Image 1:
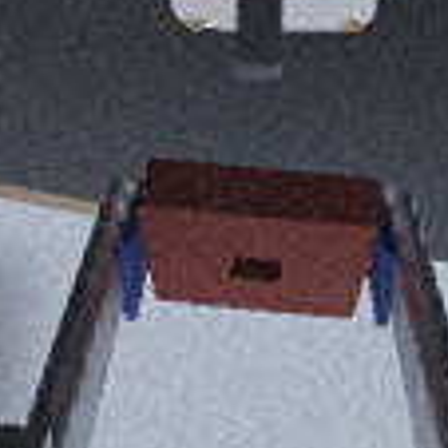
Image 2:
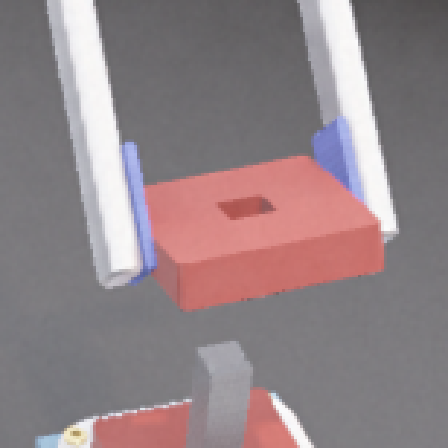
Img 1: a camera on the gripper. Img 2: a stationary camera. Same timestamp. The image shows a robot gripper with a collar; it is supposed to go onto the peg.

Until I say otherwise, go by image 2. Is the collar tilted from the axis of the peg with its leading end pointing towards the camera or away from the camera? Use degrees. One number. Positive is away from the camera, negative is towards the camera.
-14
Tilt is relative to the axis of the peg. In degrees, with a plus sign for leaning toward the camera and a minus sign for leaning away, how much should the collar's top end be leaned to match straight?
+14°
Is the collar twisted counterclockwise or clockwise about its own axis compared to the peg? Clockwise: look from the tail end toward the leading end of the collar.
Clockwise
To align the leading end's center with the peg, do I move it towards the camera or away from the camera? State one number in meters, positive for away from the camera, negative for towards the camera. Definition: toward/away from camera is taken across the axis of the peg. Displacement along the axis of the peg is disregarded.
0.0030
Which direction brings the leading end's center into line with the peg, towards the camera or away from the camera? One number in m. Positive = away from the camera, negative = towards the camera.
0.0030
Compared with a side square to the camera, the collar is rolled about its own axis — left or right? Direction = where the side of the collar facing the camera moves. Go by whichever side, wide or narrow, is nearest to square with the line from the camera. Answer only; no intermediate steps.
Right
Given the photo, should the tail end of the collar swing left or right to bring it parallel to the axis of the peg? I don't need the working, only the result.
Right
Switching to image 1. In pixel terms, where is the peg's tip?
[258, 72]
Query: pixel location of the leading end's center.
[260, 222]
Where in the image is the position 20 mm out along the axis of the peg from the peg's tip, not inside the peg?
[255, 170]
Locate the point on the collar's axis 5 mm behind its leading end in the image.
[257, 246]
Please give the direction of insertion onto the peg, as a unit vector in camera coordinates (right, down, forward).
[0.02, -0.95, 0.33]
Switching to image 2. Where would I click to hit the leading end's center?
[249, 253]
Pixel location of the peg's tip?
[224, 355]
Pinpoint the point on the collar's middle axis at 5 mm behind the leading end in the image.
[248, 230]
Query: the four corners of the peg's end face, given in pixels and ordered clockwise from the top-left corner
[201, 346], [234, 340], [247, 363], [214, 369]
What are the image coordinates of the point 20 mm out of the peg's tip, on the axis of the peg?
[233, 279]
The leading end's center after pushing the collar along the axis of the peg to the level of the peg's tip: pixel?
[236, 365]
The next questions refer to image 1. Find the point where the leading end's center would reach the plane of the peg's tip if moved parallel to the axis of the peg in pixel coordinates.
[264, 79]
